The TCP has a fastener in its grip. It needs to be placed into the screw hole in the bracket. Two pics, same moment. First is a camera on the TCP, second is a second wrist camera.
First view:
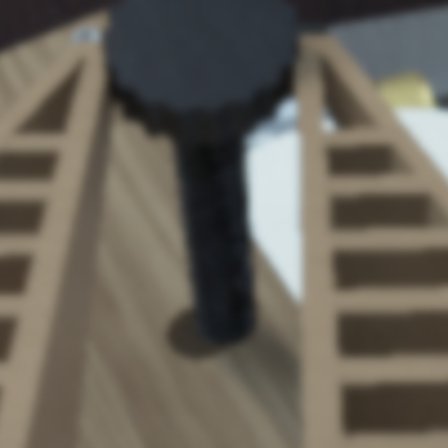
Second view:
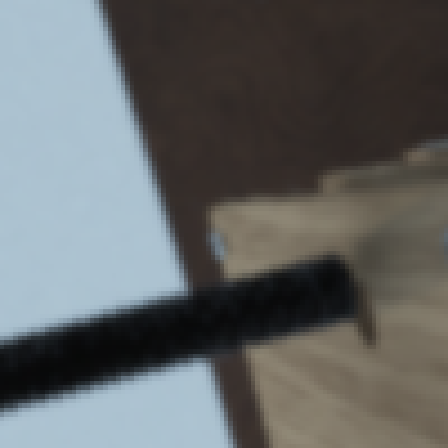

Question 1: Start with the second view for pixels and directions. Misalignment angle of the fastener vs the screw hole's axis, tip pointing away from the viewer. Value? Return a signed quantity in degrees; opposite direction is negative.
7.2
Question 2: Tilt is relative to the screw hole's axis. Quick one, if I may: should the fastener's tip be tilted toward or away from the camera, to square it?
Toward
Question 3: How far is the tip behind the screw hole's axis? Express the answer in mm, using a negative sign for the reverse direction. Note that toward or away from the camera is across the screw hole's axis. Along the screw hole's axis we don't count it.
-1.8
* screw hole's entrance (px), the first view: (200, 331)
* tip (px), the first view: (226, 320)
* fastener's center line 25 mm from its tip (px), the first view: (214, 200)
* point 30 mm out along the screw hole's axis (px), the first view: (159, 168)
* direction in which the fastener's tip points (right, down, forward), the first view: [0.00, 0.65, 0.76]
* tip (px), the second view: (343, 287)
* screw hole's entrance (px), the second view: (361, 309)
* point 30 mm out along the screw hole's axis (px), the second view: (95, 388)
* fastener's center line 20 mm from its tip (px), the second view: (168, 332)
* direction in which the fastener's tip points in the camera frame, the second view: [0.95, -0.26, 0.19]
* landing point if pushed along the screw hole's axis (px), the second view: (358, 282)
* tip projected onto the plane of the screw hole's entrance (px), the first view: (228, 329)
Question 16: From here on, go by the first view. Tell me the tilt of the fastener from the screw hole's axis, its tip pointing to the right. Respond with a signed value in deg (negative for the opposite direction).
-3.9
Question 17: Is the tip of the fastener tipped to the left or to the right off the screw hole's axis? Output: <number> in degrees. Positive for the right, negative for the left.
-3.9
